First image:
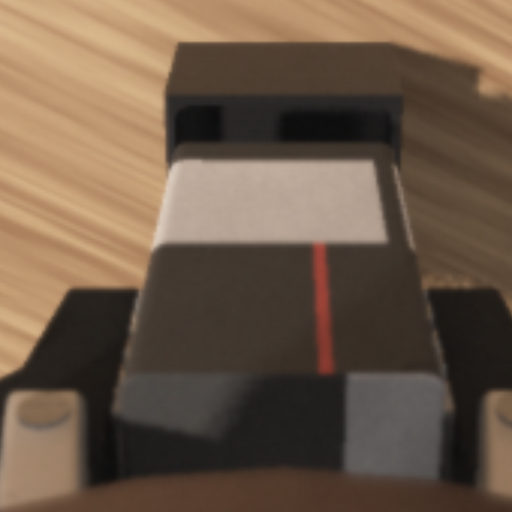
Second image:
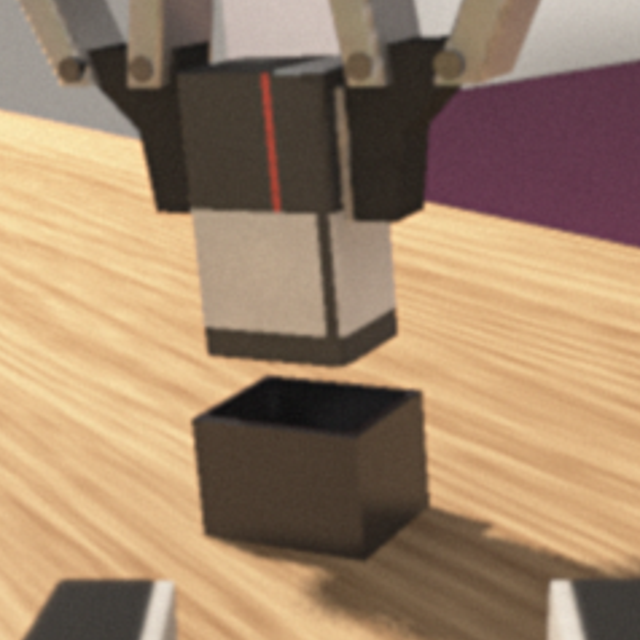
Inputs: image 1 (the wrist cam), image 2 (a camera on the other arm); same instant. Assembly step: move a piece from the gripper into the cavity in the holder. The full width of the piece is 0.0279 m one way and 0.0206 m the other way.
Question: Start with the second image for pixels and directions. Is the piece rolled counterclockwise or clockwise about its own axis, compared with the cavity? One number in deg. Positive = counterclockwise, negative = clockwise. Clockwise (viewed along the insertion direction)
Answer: 0.0
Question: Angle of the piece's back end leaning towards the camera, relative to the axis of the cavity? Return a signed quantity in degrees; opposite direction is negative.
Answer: -0.1
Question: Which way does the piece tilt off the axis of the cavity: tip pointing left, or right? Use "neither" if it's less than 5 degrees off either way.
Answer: neither
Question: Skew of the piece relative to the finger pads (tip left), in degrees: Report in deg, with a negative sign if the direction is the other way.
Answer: -0.2
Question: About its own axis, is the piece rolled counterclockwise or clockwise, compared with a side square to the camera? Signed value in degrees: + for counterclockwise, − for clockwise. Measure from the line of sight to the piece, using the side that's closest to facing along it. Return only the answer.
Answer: -31.8
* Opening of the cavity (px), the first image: (283, 179)
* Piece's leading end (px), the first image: (283, 214)
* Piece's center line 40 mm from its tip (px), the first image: (282, 410)
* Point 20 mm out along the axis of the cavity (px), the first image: (283, 251)
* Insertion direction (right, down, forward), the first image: [0.00, -0.36, 0.93]
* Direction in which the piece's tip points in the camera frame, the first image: [0.00, -0.36, 0.93]
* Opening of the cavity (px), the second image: (307, 402)
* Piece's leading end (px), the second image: (303, 345)
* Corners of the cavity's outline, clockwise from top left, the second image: (201, 415), (269, 376), (412, 390), (351, 433)
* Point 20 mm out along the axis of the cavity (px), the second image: (298, 293)
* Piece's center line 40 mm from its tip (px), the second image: (282, 116)
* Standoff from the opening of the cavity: 11 mm
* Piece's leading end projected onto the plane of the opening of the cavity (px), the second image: (308, 402)
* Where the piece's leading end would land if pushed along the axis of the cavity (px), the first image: (283, 179)
